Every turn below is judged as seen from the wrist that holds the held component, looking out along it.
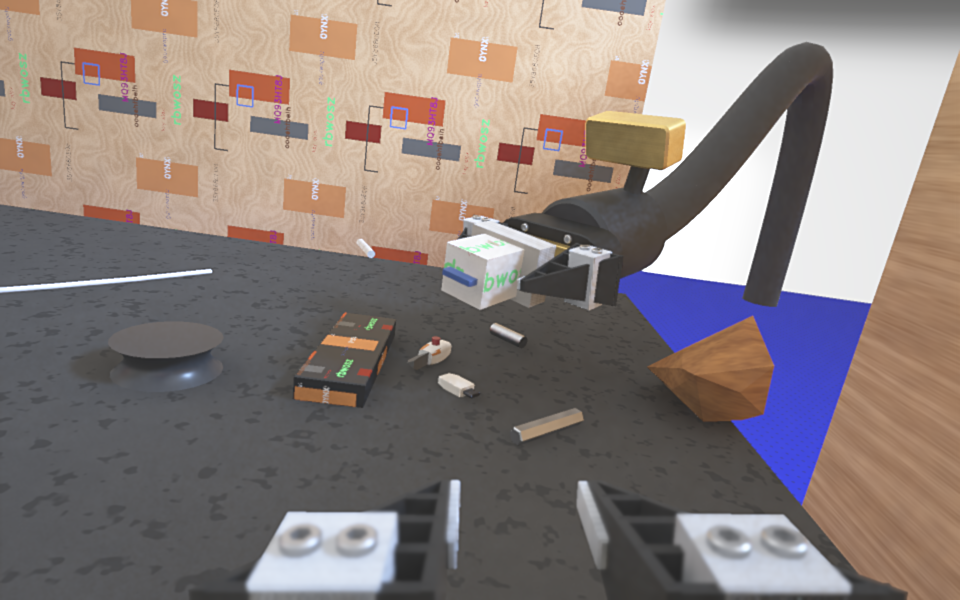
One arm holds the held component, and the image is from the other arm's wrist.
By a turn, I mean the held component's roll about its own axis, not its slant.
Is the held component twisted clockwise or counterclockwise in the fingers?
Counterclockwise
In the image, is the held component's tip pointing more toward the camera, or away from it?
Toward
